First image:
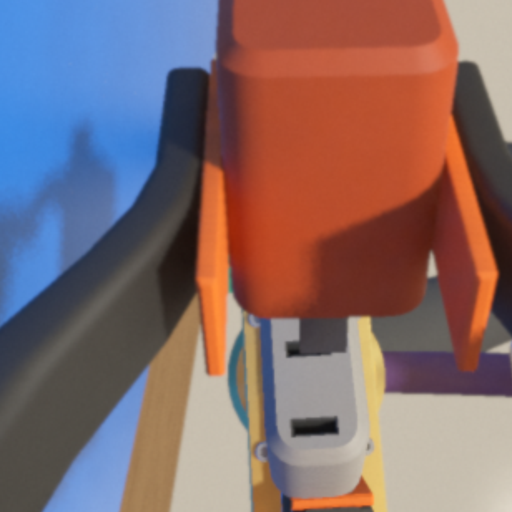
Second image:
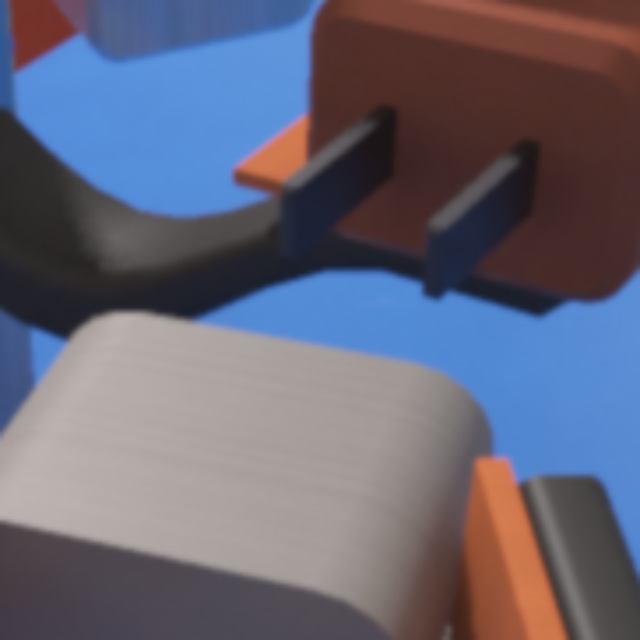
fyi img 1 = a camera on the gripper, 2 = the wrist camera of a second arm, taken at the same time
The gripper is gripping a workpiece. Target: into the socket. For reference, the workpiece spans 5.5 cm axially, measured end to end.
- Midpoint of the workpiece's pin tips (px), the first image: x=319, y=311
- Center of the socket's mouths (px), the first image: x=311, y=386
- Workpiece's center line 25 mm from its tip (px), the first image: x=323, y=184
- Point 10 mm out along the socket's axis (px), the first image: x=311, y=364
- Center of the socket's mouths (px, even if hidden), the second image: x=233, y=428
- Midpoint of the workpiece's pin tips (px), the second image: x=356, y=243
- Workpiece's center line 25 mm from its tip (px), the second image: x=502, y=118
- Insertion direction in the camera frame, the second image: [-0.37, 0.60, -0.71]
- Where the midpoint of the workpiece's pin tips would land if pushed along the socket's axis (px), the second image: x=264, y=418
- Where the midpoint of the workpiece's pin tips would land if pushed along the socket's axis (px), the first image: x=317, y=373
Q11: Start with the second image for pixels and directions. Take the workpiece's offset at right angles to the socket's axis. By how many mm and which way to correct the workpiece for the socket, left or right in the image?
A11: 1.5 mm left
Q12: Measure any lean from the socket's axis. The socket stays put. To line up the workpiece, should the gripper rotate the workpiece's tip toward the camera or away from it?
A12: Rotate the tip 7° toward the camera.
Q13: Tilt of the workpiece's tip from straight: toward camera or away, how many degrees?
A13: Away, 7°
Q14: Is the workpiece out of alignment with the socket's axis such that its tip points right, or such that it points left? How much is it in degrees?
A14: 14° left
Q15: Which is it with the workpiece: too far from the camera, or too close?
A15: Too close to the camera, 1.9 mm.
